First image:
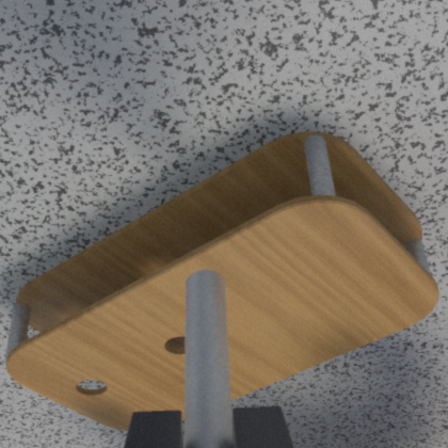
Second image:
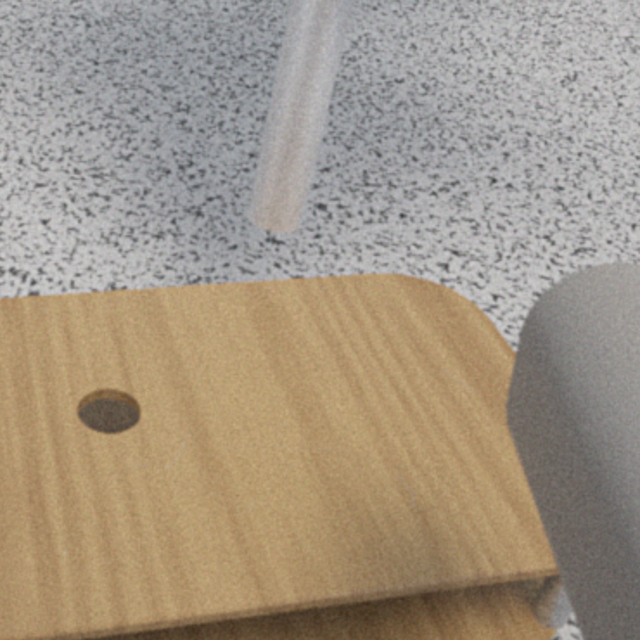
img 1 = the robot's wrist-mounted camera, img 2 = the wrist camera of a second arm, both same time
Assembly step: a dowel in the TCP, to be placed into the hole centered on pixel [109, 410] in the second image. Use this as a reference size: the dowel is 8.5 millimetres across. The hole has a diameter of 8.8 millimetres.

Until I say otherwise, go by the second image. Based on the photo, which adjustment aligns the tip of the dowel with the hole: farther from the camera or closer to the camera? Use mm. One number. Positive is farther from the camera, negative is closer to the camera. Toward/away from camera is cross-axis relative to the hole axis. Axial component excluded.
-36.3
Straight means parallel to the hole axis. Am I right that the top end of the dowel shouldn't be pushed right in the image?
Yes
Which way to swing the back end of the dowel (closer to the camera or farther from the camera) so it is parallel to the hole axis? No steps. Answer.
Closer
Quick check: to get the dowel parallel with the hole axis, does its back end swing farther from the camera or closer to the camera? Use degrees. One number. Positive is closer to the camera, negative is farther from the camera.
9.5
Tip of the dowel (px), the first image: (205, 284)
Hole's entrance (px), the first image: (181, 345)
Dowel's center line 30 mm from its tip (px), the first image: (207, 397)
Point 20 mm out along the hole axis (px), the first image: (181, 415)
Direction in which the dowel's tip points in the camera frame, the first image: [-0.03, -0.63, 0.77]
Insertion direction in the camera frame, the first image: [-0.04, -0.75, 0.66]
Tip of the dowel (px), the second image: (273, 220)
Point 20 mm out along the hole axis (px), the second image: (117, 294)
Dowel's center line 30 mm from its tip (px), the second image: (316, 27)
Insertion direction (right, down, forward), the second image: [-0.07, 0.77, 0.63]
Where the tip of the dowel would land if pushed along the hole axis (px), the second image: (263, 274)
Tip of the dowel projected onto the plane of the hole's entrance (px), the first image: (204, 246)
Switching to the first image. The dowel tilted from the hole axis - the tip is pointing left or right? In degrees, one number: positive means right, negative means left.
0.8
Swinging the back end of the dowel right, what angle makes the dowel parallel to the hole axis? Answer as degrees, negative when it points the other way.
0.8
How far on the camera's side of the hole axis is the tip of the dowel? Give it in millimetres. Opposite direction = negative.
40.9
